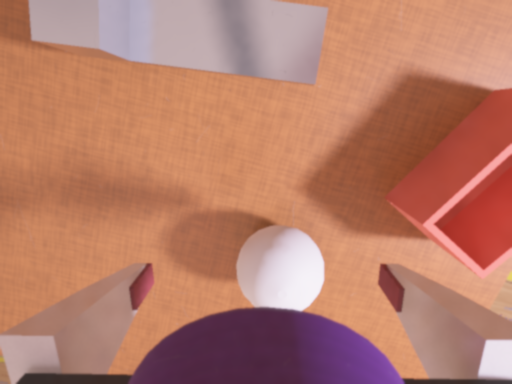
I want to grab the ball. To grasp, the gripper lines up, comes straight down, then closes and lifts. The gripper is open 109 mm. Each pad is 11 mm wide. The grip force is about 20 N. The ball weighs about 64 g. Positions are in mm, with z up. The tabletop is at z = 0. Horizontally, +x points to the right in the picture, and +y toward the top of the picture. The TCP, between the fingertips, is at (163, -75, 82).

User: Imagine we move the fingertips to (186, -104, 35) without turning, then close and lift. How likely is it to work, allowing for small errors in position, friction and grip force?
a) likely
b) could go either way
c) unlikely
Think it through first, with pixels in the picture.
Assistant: Open fingertips: (216, 275) and (381, 276)
Their height above the table: 35 mm
Way in: clear.
The fingers overlap it by 23 mm from their tips.
Width at the pads: 56 mm
Once gripped, the pads press on it about 10° from head-on.
Weight: about 64 g
Center of mass: (279, 268), 2 mm horizontally from the middle of where it's gripped
The pads can hold that.
Answer: a
